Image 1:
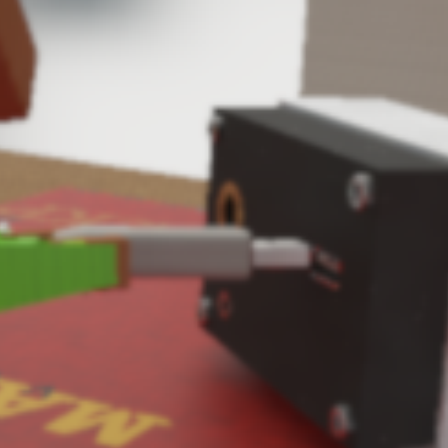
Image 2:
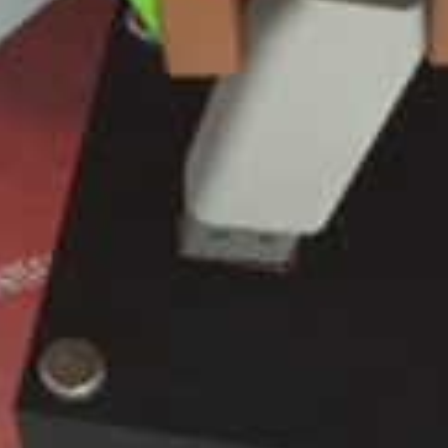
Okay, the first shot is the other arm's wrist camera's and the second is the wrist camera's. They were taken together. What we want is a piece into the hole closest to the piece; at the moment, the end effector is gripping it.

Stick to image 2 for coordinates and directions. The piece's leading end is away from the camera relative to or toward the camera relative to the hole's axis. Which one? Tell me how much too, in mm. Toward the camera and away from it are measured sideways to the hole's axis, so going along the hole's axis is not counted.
toward, 3.3 mm
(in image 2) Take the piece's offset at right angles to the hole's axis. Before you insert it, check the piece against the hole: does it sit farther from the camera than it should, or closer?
Closer
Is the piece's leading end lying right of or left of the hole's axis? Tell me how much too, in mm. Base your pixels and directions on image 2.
left, 0.7 mm
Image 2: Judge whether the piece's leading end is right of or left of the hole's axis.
left
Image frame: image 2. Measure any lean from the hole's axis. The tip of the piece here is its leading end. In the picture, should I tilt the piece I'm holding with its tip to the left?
No
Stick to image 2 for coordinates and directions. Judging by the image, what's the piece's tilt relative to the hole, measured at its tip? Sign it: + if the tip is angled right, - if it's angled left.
-10.0°
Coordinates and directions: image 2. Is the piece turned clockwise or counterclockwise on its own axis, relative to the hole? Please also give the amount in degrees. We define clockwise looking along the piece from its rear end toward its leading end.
counterclockwise, 9.0 deg
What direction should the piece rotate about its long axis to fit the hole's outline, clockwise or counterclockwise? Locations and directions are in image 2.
clockwise
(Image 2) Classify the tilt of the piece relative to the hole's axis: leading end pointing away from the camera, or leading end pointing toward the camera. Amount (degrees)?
away, 1.1 deg
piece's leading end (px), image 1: (301, 253)
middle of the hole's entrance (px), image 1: (324, 267)
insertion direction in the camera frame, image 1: [0.90, -0.02, 0.43]
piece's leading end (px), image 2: (232, 242)
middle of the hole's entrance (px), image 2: (238, 242)
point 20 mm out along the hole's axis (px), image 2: (246, 151)
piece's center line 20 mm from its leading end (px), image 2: (274, 154)
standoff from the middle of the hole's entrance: 5.8 mm
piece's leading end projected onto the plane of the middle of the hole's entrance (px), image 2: (230, 266)
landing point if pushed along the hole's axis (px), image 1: (326, 252)
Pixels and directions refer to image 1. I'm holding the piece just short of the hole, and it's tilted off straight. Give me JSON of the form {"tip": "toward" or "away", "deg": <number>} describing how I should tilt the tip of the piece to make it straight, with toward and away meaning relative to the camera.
{"tip": "away", "deg": 9.6}
